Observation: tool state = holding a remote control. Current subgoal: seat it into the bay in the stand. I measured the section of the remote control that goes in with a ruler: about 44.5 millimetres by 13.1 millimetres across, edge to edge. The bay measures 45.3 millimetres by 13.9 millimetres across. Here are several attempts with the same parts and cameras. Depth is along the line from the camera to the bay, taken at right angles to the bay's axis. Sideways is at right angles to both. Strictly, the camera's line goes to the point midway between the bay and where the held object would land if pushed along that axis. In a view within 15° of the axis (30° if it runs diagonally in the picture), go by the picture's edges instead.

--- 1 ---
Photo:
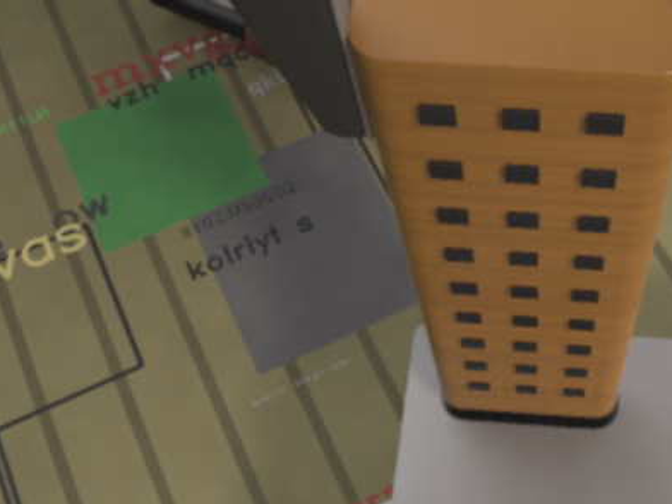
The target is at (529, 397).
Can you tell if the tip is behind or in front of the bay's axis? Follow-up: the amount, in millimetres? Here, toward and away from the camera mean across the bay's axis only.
0.2 mm behind
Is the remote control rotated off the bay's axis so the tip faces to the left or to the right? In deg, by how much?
0°

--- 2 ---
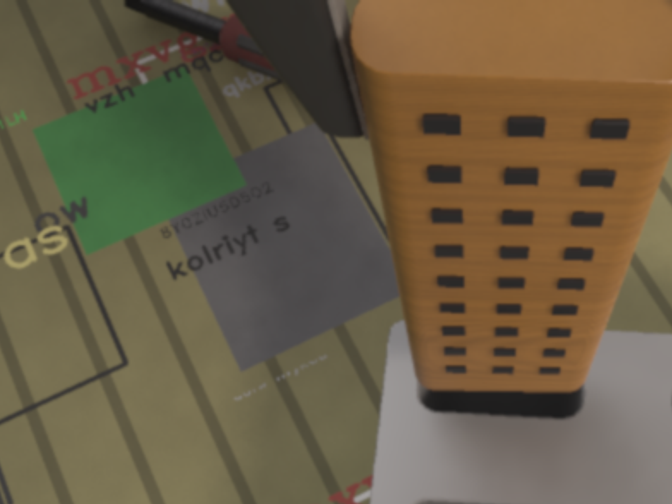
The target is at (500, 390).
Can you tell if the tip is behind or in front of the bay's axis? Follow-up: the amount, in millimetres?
0.0 mm
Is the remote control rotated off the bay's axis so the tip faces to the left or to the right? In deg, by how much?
2° left

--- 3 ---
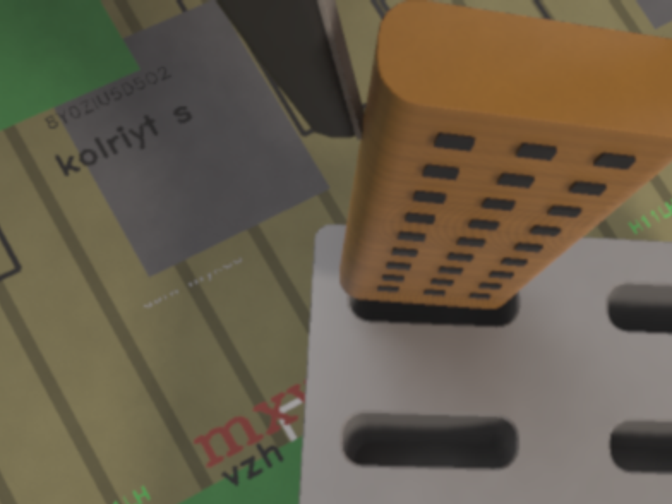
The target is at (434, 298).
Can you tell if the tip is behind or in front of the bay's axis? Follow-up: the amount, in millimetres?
1.8 mm behind
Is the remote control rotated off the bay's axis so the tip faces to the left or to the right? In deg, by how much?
7° left

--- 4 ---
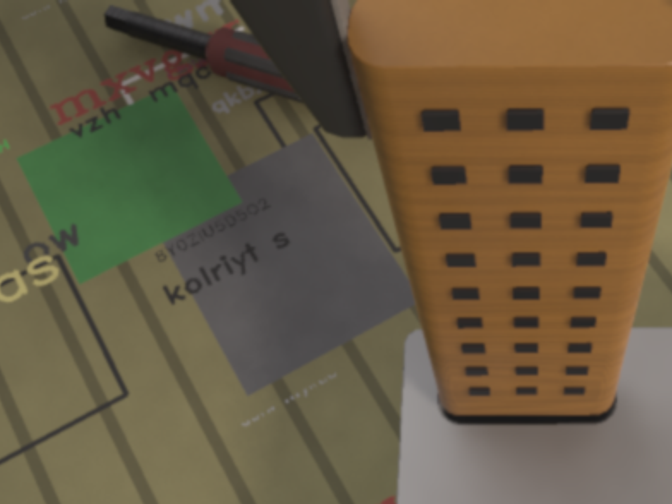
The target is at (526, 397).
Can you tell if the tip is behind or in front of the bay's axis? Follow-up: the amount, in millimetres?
0.0 mm
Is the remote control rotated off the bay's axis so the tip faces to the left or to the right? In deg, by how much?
0°

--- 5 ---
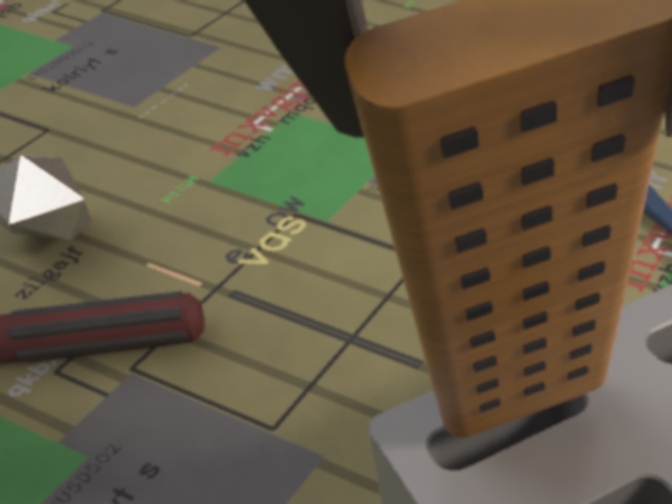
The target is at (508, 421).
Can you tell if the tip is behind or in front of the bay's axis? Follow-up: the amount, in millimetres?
2.4 mm behind
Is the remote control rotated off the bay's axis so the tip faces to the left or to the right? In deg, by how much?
1° right

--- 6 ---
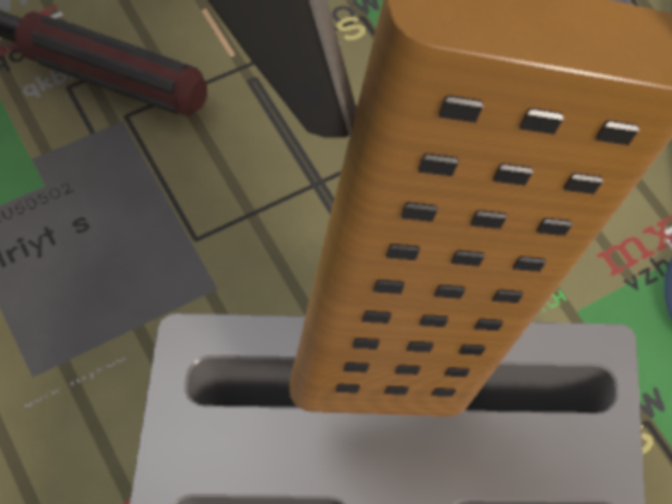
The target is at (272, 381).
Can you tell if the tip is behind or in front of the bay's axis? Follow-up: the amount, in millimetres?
20.5 mm in front
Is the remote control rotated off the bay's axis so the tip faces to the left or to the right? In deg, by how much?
15° left

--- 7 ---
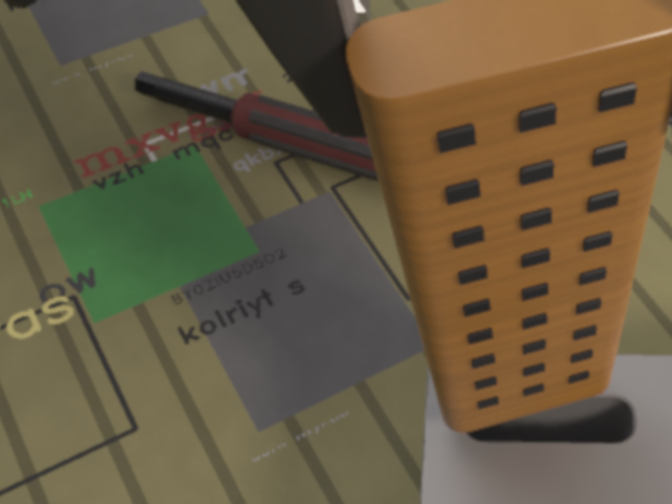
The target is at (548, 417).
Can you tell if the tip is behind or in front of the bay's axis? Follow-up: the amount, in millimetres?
1.6 mm behind
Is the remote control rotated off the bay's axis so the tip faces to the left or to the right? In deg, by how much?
2° right

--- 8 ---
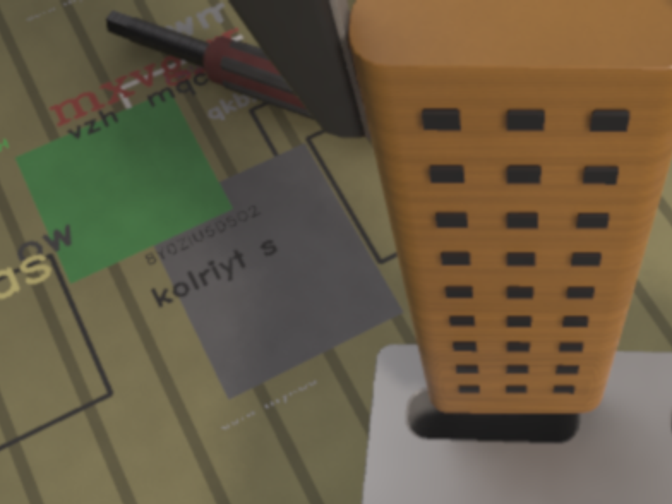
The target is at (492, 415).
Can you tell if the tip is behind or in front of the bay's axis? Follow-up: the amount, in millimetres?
2.5 mm behind
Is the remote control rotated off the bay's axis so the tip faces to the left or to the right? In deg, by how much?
1° left
